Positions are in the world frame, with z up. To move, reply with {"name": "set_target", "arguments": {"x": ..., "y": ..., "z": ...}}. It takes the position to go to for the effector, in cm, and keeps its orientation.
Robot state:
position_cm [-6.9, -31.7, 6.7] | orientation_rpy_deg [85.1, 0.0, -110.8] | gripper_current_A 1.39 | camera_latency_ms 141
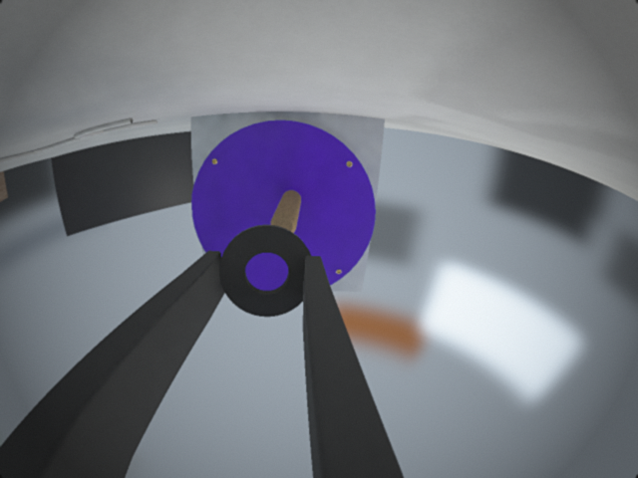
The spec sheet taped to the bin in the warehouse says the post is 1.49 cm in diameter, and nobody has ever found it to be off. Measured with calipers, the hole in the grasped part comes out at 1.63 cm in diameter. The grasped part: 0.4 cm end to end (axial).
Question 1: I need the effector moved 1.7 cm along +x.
{"name": "set_target", "arguments": {"x": -5.2, "y": -31.7, "z": 6.7}}
